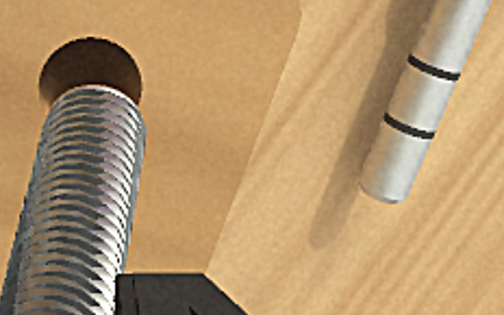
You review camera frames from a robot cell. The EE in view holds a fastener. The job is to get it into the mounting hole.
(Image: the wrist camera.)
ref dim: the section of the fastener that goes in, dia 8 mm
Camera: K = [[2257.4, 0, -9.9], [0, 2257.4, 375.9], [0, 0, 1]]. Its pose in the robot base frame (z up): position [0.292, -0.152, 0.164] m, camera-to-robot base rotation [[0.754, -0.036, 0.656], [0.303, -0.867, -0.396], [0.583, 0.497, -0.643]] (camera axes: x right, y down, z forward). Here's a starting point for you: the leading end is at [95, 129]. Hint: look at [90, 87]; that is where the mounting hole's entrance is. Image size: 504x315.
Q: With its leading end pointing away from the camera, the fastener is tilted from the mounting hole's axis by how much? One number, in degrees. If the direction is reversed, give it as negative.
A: -7
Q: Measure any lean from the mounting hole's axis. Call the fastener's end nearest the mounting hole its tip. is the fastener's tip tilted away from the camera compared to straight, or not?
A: no
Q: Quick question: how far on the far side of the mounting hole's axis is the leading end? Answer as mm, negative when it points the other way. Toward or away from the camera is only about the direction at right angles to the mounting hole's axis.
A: 0.1
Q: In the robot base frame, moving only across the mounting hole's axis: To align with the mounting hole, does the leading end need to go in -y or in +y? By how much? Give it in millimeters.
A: +y, 0.1 mm
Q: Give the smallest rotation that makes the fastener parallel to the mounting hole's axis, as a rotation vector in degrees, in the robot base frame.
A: [-8, 5, -6]
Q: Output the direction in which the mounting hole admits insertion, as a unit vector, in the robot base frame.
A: [0.61, 0.00, -0.79]
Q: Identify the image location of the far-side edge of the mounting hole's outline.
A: [96, 136]
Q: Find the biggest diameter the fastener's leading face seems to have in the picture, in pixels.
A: 100 px
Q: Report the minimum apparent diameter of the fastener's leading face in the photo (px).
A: 90 px
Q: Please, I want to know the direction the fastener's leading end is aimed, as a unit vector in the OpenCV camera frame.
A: [0.13, -0.53, 0.84]
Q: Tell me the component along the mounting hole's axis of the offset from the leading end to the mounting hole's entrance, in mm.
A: 10.2 mm
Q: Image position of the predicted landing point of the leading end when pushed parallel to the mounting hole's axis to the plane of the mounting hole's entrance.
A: [90, 89]
